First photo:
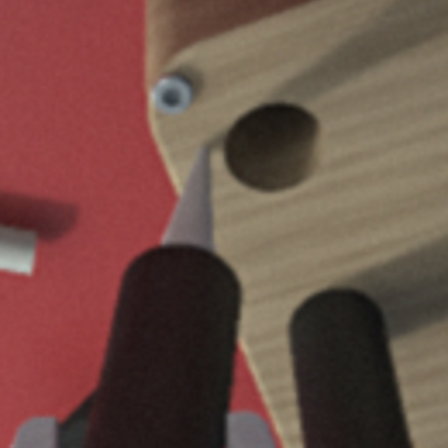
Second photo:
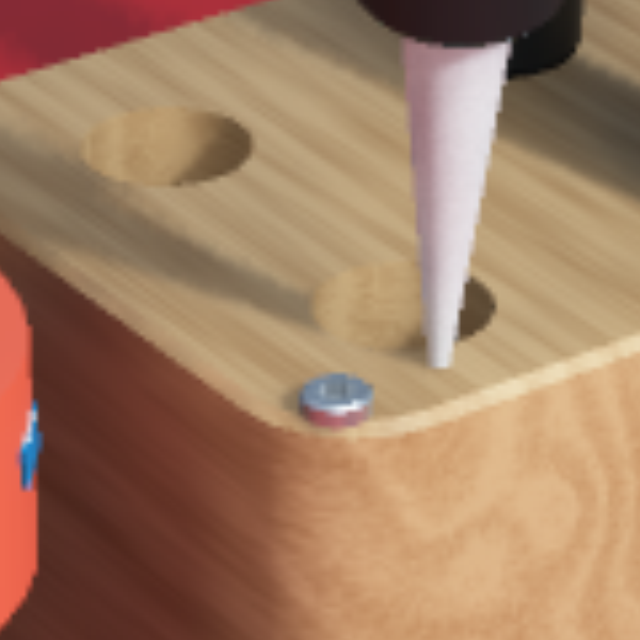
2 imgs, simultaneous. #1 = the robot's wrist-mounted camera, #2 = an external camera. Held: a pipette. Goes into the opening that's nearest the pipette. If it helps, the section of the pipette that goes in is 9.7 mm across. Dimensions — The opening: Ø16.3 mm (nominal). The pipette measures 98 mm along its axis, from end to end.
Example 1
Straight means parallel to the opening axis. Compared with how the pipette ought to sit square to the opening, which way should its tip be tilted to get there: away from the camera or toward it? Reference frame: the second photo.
Toward it

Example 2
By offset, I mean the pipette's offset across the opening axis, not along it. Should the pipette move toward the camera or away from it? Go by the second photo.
away

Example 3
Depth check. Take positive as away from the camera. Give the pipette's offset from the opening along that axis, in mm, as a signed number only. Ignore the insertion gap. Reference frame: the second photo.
-11

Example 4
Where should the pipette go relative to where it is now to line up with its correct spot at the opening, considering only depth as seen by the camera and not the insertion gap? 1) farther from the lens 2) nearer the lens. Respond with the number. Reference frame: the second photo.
1

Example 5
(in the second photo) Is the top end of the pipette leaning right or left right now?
Right

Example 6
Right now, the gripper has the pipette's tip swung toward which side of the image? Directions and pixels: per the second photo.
Left

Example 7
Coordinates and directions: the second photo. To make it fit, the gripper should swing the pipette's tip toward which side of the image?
Right

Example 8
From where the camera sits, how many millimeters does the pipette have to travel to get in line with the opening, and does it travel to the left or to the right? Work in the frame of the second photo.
3 mm, to the left

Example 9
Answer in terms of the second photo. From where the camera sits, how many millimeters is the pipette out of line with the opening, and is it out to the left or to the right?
3 mm, to the right

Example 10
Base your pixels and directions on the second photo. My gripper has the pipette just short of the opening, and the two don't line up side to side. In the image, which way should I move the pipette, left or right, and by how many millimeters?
Left, 3 mm
